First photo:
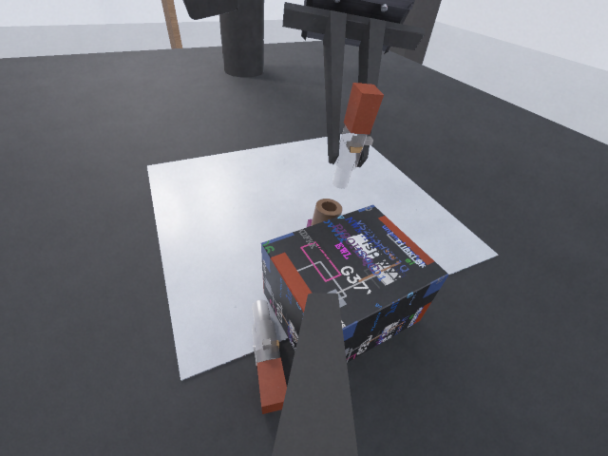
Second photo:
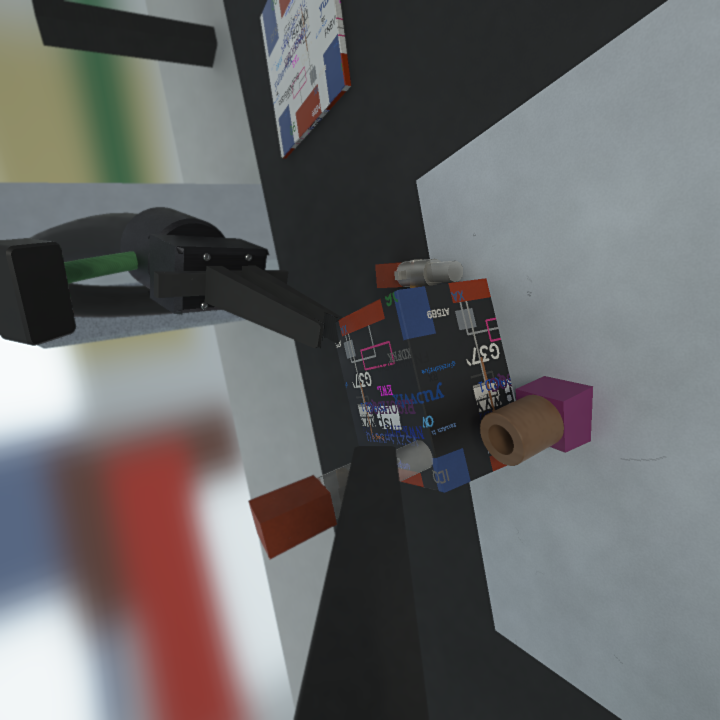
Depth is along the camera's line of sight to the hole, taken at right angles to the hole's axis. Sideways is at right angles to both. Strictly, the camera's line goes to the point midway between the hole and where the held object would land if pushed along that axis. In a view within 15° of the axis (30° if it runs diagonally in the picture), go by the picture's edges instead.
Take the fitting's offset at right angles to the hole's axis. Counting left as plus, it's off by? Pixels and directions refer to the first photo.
-3.1 mm
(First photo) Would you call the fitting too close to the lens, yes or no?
Yes
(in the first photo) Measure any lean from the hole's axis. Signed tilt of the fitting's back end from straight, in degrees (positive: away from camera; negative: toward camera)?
-2°
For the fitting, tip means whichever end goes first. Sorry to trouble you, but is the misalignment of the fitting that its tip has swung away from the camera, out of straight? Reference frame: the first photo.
Yes
